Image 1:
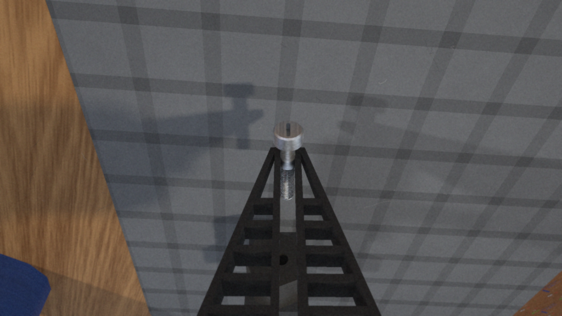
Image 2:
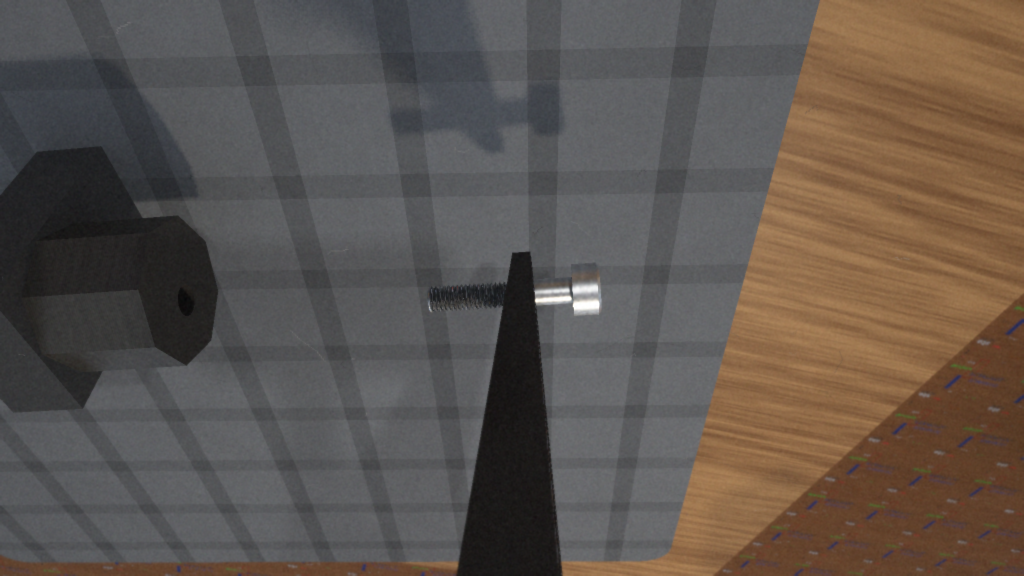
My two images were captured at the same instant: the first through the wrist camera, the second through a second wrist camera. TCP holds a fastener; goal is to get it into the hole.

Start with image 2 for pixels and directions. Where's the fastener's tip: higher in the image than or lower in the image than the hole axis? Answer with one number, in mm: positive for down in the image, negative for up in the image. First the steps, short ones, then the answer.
Leading end at (429, 299), hole at (186, 300)
Gap along the axis ≈ 56.7 mm
Pushed straight in, it lands at (186, 315)
Its miss has a component of 15.4 px down in the image
Scale that way ≈ 4.35 px/mm
Offset = 15.4 / 4.35 = 3.5 mm
Final answer: 3.5
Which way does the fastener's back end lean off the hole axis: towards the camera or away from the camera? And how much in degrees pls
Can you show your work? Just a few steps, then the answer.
If it were straight, the fastener would be seen about 79° from end-on
It's seen about 79° from end-on
Its back end leans 79 - 79 = 0°
Final answer: 0°
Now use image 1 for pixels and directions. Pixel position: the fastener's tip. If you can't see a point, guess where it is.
(286, 195)
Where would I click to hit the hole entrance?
(281, 259)
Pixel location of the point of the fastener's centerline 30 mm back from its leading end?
(288, 144)
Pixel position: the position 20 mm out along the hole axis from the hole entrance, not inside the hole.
(281, 237)
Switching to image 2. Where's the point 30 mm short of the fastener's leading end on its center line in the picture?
(564, 290)
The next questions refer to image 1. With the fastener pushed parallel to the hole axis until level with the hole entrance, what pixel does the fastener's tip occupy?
(285, 263)
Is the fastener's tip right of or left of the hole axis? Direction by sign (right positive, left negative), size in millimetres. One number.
2.2
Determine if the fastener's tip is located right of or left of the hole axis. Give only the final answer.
Right
